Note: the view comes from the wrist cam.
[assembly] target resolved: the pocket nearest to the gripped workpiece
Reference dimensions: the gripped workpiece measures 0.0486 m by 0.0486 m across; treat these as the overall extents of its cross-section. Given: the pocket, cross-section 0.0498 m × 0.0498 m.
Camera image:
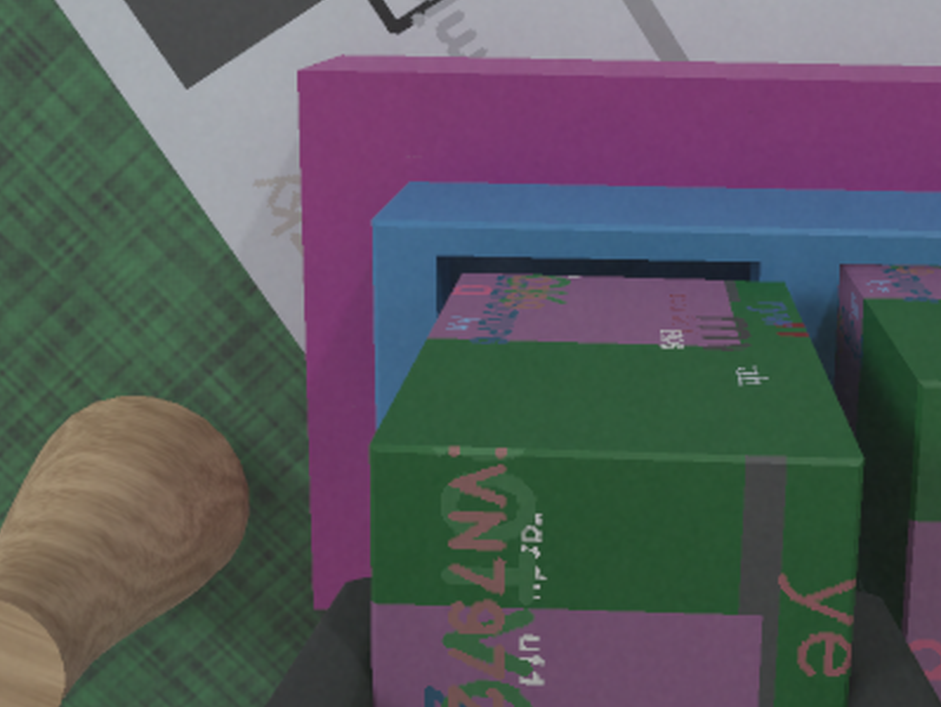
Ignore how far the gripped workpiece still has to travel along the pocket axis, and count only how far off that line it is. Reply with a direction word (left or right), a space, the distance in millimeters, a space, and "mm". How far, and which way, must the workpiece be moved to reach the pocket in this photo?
left 4 mm

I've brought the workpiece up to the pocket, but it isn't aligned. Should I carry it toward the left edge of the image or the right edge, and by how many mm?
The left edge, 4 mm

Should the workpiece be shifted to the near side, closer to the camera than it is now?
Yes

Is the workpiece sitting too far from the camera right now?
Yes
